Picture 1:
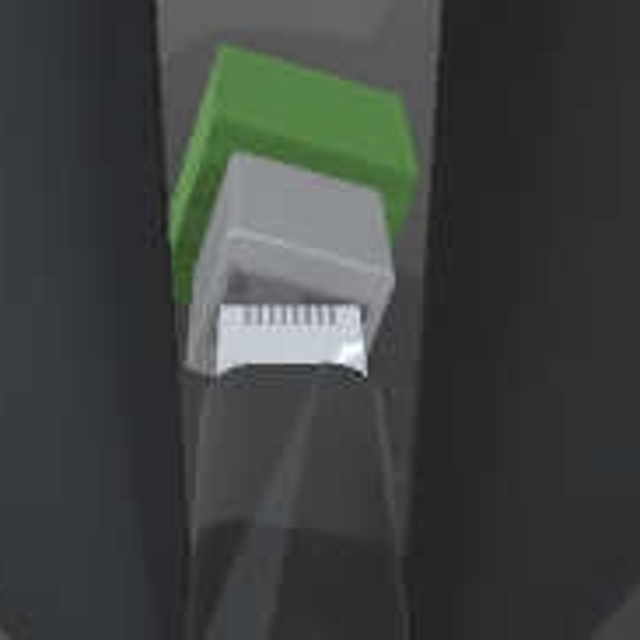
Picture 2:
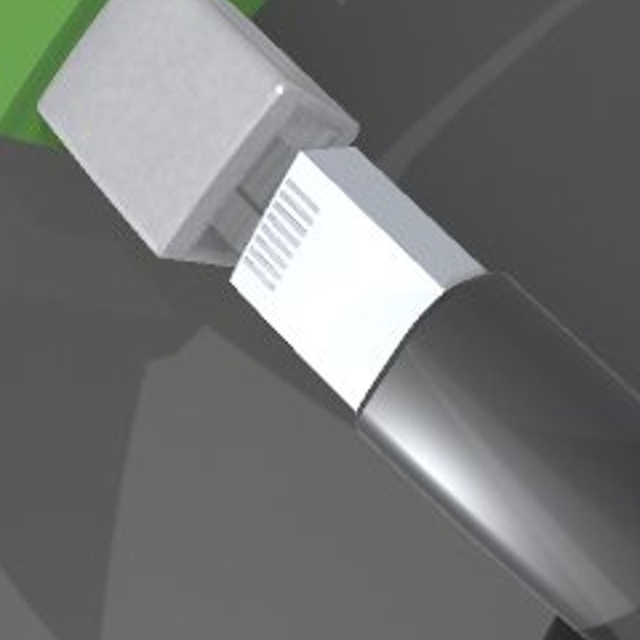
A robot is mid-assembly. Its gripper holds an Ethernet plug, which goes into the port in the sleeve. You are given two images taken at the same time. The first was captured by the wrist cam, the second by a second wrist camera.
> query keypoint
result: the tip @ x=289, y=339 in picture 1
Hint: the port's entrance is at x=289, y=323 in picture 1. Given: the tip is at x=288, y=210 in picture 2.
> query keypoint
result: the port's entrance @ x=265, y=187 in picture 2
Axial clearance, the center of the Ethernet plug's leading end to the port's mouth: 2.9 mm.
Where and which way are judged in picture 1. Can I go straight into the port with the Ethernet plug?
No. Twist the Ethernet plug 17 degrees clockwise, as seen from its back end. Then guide it straight in.
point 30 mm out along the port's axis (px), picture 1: x=294, y=516
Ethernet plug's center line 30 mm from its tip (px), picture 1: x=294, y=539
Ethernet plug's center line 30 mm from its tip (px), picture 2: x=582, y=491
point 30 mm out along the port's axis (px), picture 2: x=552, y=463
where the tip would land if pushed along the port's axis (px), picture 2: x=265, y=187
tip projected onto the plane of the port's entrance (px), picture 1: x=289, y=323
